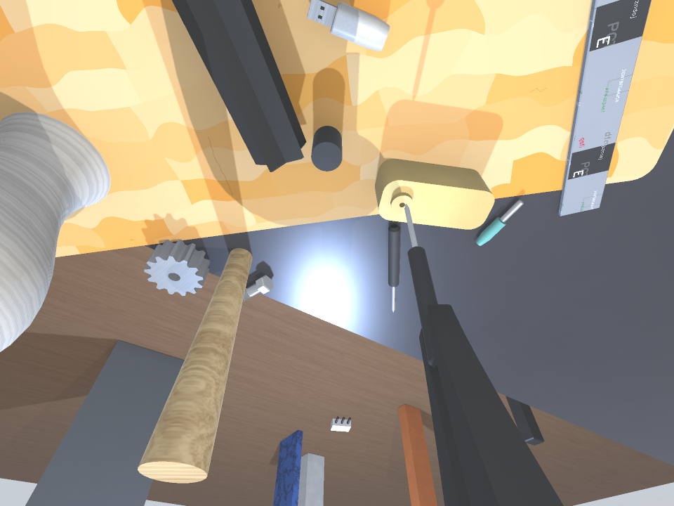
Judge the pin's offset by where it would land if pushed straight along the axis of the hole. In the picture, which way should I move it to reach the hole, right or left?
left
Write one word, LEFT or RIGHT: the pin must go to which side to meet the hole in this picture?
LEFT
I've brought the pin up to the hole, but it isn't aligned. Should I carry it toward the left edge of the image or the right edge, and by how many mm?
The left edge, 2.1 mm
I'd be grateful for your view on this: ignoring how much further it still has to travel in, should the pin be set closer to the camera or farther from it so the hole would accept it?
farther
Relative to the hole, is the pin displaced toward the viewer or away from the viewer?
Toward the viewer
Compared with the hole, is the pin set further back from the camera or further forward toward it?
Further forward
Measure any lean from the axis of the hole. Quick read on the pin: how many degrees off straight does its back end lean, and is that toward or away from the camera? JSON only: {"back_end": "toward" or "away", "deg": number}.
{"back_end": "away", "deg": 5.8}
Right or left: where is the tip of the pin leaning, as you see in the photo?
right
